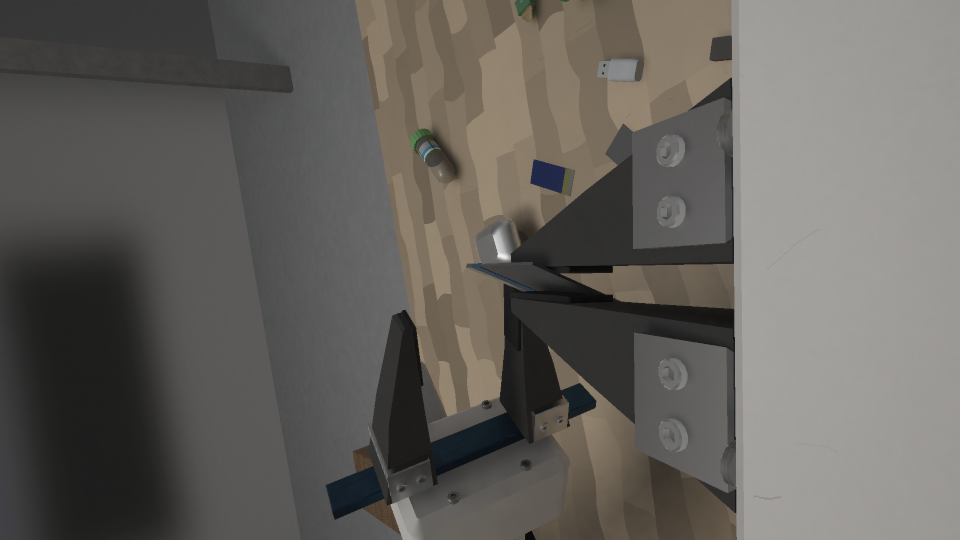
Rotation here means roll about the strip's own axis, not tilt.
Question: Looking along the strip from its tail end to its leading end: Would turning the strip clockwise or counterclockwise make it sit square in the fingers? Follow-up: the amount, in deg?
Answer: 22° counterclockwise

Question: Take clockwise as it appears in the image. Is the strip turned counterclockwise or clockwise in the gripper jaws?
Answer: clockwise

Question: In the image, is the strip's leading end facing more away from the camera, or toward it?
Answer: away

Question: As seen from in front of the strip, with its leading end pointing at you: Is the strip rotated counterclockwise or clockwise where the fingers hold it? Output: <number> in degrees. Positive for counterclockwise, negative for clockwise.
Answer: 22
